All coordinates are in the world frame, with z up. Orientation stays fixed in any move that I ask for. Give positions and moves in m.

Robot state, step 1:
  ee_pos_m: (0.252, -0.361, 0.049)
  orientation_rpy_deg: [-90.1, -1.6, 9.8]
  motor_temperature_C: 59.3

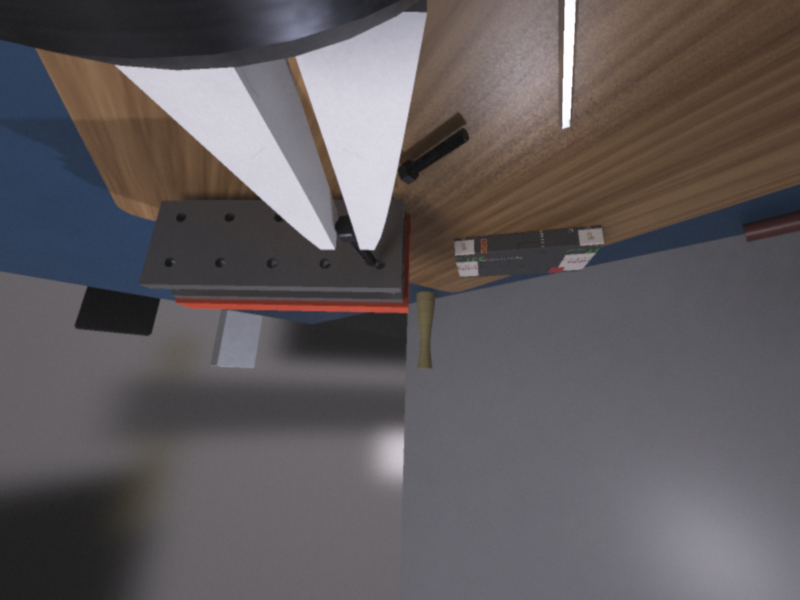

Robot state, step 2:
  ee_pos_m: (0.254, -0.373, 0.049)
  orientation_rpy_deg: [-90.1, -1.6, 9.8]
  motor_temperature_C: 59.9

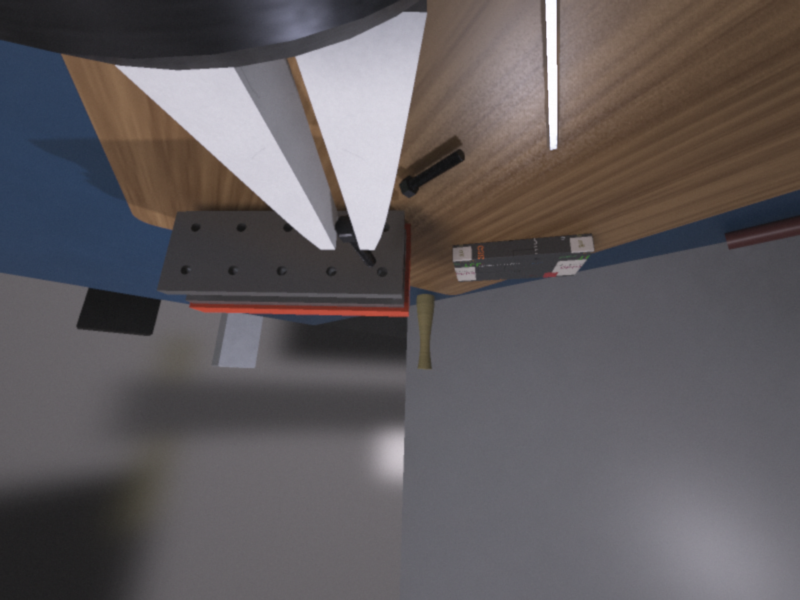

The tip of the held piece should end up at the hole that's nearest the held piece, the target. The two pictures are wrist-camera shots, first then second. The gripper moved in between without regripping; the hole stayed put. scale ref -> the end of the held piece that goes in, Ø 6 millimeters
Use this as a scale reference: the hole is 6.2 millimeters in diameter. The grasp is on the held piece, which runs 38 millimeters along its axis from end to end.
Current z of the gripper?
0.049 m
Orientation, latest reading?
[-90.1, -1.6, 9.8]
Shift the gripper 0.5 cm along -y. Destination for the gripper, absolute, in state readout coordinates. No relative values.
(0.254, -0.378, 0.049)
